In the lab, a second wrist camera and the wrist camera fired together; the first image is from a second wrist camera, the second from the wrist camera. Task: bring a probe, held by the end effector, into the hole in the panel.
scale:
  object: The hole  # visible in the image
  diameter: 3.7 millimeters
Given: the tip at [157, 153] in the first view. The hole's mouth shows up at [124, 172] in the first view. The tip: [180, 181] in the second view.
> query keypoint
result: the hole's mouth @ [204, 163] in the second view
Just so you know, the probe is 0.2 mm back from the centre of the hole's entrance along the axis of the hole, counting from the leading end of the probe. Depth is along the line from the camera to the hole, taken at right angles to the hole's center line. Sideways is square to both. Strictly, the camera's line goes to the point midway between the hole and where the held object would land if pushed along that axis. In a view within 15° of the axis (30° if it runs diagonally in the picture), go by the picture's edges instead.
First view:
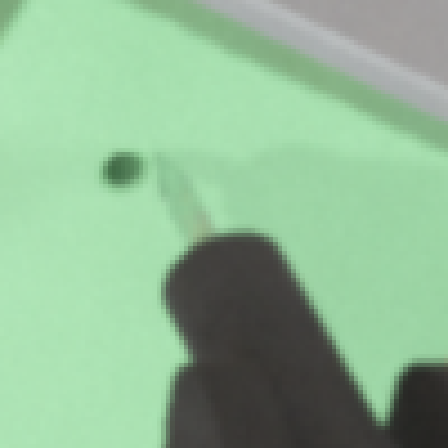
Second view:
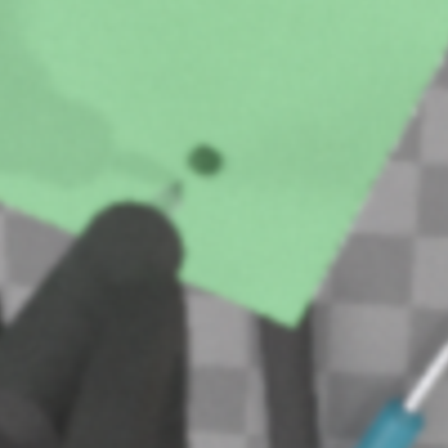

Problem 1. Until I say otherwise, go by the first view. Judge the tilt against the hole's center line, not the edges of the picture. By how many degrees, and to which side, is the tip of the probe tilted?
4° to the left

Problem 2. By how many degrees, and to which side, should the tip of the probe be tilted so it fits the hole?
4° to the right

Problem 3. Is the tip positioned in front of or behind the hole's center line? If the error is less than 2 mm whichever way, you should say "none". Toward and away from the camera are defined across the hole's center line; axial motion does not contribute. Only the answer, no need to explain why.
none

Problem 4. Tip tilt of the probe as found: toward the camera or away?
As found, the tip is tilted 6° toward the camera.
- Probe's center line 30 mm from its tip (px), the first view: [283, 395]
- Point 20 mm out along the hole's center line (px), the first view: [177, 313]
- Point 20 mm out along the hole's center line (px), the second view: [171, 255]
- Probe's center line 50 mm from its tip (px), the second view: [7, 429]
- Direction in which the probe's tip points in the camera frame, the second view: [0.07, -0.26, 0.96]
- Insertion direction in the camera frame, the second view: [-0.03, -0.33, 0.94]
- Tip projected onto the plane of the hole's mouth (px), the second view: [181, 180]
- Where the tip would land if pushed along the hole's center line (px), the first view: [157, 152]

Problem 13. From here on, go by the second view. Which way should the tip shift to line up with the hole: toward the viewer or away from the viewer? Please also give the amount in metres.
Toward, 0.0028 m

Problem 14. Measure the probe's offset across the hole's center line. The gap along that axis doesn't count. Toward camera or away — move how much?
2.8 mm toward the camera.
